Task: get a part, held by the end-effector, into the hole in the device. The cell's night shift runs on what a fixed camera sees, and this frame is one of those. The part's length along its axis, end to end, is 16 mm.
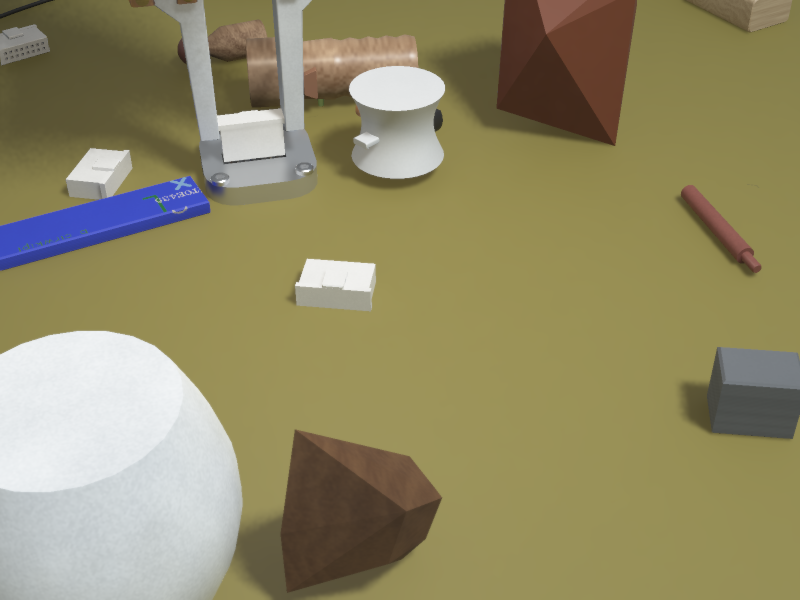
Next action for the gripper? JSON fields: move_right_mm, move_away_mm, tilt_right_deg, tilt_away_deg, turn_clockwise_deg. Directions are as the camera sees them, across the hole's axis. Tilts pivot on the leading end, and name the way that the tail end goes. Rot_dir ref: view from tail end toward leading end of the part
{"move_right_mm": 0.0, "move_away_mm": 0.0, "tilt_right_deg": 0, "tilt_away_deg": 0, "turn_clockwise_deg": 0}
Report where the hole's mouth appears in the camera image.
(253, 155)
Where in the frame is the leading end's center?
(253, 154)
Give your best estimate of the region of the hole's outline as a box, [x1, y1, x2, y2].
[221, 146, 286, 164]
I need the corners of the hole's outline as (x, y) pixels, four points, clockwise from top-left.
(221, 153), (283, 146), (286, 156), (223, 164)
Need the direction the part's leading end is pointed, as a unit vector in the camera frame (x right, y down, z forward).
[0.01, 0.79, 0.61]
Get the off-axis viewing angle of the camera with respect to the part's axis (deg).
60°
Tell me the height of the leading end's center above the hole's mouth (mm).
0.4 mm
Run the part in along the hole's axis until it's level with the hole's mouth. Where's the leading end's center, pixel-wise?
(253, 155)
